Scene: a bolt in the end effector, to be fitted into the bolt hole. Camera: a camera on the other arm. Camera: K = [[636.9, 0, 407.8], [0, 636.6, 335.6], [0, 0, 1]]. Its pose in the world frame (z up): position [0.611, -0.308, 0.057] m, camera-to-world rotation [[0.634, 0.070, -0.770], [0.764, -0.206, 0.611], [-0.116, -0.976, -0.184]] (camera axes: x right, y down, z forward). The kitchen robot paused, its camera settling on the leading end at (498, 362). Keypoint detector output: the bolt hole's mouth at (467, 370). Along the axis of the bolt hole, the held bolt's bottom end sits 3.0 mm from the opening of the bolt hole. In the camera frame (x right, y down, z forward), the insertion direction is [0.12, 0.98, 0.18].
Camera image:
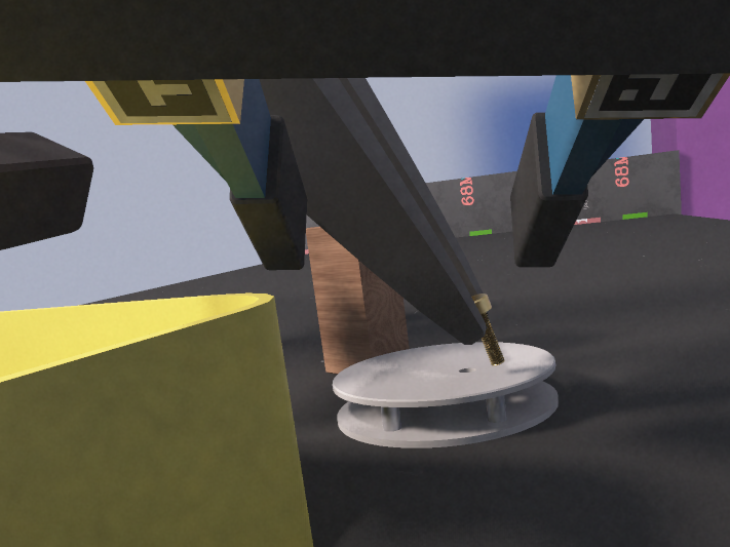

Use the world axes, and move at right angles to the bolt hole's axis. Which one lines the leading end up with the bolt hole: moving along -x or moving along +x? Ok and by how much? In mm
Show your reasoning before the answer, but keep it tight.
Move right ≈ -8.6 mm, along [0.71, 0.71, 0.00]
Move to the far side ≈ 6.8 mm, along [-0.71, 0.71, 0.00]
x: -8.6 × 0.71 + 6.8 × -0.71 = -10.9 mm
Final answer: -x, 10.9 mm
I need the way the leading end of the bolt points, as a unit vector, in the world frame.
[0.12, 0.25, -0.96]
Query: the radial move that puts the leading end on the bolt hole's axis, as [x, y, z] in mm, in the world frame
[-10.9, -1.3, 0.0]
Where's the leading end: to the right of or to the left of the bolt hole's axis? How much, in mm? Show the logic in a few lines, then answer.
Leading end at (498, 362), bolt hole at (467, 370)
Gap along the axis ≈ 3.0 mm
Pushed straight in, it lands at (499, 373)
Its miss has a component of 31.5 px right
Scale that way ≈ 3.64 px/mm
Offset = 31.5 / 3.64 = 8.7 mm
Final answer: Right, 8.7 mm
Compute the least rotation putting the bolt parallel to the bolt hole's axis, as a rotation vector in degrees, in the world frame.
[-14, 7, 0]
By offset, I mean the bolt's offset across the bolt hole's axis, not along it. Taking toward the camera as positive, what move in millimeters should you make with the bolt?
-6.8 mm
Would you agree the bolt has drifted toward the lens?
Yes
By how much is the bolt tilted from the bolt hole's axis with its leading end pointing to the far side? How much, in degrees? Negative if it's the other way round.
+5
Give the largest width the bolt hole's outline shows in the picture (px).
18 px
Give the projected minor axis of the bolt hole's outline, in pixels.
4 px
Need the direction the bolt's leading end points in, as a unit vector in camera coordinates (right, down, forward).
[0.38, 0.90, 0.23]
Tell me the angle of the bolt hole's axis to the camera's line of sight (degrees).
76 degrees
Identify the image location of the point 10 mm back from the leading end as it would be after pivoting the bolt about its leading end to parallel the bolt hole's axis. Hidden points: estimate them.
(494, 326)
